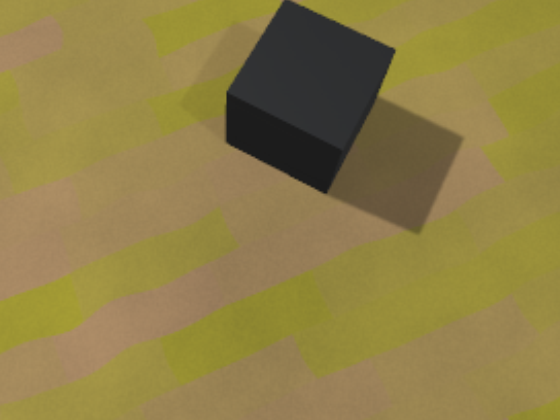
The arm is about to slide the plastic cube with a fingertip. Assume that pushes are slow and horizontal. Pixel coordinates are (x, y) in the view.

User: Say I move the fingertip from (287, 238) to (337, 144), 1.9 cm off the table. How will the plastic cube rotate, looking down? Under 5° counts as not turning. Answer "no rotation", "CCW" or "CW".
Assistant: CCW
